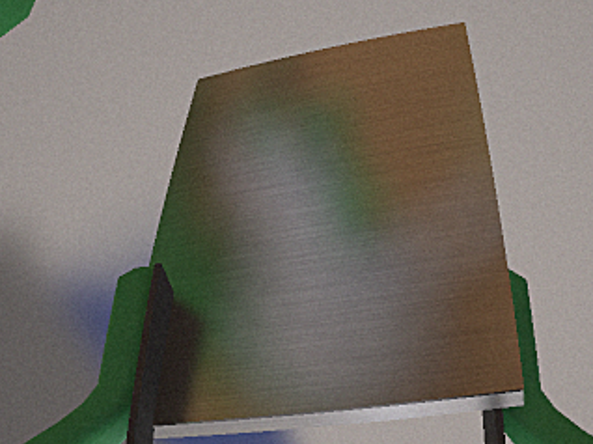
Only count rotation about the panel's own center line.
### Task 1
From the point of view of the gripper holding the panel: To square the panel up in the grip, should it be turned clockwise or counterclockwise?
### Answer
Clockwise
